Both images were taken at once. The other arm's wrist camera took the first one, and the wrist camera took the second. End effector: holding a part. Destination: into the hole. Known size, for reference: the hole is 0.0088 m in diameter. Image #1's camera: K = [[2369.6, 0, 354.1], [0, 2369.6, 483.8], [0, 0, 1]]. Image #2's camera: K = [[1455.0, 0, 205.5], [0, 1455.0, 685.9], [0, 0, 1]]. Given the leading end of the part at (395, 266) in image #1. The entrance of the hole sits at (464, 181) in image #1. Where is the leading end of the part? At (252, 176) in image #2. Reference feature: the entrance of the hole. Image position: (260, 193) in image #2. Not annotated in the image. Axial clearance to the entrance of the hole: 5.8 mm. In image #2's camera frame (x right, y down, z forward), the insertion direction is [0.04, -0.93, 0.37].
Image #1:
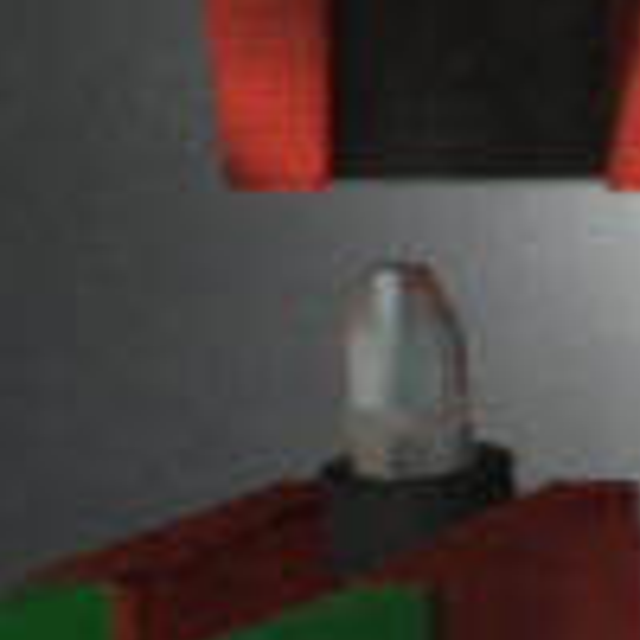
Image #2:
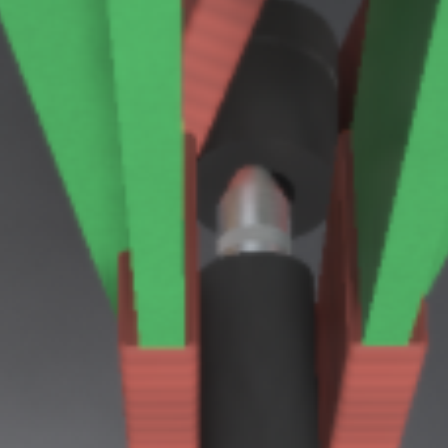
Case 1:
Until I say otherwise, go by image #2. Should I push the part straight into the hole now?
Not yet. Tilt the part's tail end 3° left and 8° toward the camera, pivoting on its leading end. Move the part 1.0 mm right and 9.8 mm away from the camera. Then push it straight in.
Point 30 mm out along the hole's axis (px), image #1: (462, 599)
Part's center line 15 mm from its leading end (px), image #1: (416, 481)
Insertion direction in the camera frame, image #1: [0.00, -0.99, -0.12]
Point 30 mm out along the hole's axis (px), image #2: (254, 397)
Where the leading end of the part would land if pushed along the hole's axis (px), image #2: (254, 137)
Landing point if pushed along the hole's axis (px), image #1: (395, 180)
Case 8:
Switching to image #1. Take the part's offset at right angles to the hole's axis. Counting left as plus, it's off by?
4.8 mm
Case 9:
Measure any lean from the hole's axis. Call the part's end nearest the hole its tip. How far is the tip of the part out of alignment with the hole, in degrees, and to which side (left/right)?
6 degrees, left
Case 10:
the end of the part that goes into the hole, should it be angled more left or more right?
right
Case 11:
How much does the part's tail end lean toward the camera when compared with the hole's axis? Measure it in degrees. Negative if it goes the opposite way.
-6
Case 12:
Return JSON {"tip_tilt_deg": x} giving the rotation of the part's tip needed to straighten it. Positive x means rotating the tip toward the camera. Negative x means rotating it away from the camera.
{"tip_tilt_deg": -6}
